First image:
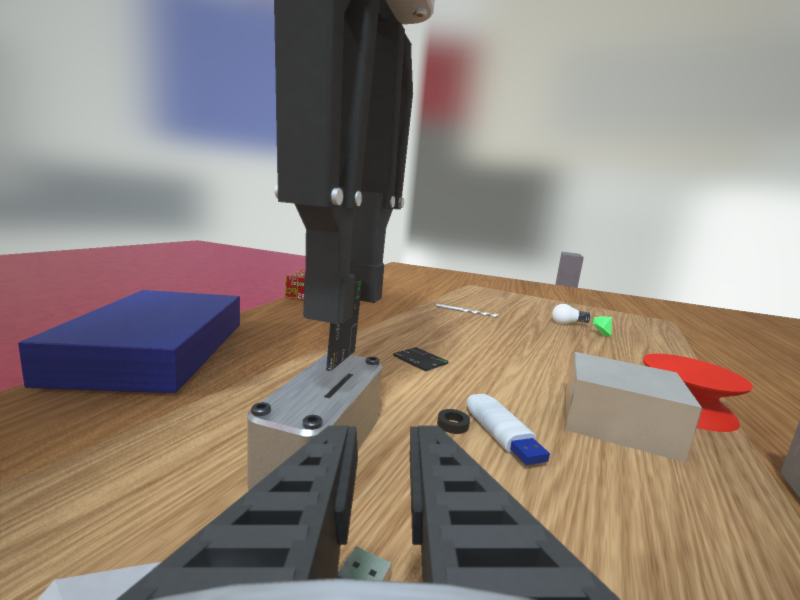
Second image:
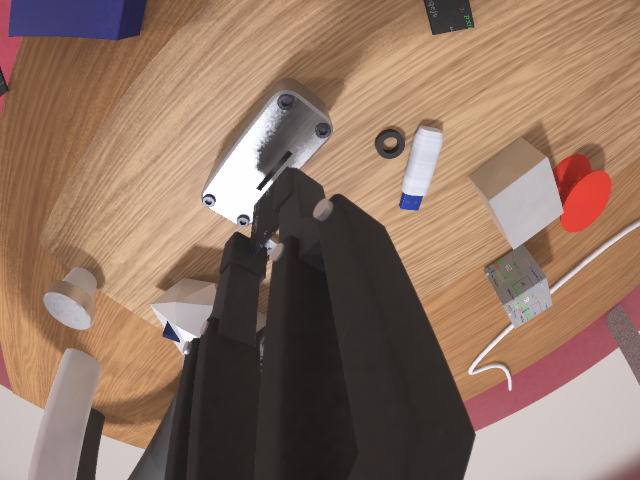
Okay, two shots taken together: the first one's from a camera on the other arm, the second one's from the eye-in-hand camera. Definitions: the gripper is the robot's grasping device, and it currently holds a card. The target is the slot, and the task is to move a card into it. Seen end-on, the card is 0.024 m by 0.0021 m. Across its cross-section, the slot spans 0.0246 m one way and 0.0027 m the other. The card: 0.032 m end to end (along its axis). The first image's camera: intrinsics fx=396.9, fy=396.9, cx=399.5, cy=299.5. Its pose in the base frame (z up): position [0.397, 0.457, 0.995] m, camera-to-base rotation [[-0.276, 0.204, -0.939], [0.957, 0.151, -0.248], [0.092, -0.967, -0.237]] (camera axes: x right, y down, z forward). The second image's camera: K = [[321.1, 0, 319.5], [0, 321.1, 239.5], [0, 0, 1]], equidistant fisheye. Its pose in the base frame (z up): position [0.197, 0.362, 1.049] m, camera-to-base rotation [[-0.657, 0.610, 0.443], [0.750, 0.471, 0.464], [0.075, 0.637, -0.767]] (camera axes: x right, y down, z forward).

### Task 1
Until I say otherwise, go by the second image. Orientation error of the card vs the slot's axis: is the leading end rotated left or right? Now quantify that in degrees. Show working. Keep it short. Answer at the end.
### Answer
Leading end at [271, 187]
30 mm back along its center line: [270, 231]
If it were straight, that would be at [267, 230]
The difference has a component of 2.8 px right
At about 2.85 px/mm, that's 2.8 / 2.85 = 1.0 mm
Its tail end leans asin(1.0 / 30) = 2° that way, so its leading end points left
Answer: Left, 2°
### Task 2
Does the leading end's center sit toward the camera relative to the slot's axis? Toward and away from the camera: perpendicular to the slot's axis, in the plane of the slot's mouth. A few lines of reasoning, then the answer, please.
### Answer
The second image: leading end at [271, 187], slot at [273, 171]
The first image: leading end at [341, 360], slot at [339, 385]
Let g be the gap along the axis, d the offset away from the second image's camera, and s the offset to the right in the second image
s ≈ -0.1 mm
In the second image it looks 6.8 mm out along the axis: 0.46 g + 0.89 d = 6.8
In the first image it looks 9.7 mm out along the axis: 0.9 g - 0.44 d + 0.07 s = 9.7
Solving: g = 11.6 mm, d = 1.6 mm
Answer: No
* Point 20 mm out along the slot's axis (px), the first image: [342, 339]
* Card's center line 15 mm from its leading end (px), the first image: [344, 325]
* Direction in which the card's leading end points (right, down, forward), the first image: [-0.12, 0.96, 0.23]
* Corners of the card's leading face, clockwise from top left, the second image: [287, 165], [291, 168], [257, 207], [253, 205]
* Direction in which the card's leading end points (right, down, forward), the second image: [-0.11, -0.64, 0.76]
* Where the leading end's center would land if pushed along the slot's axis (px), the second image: [273, 174]
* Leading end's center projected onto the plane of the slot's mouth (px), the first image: [339, 386]
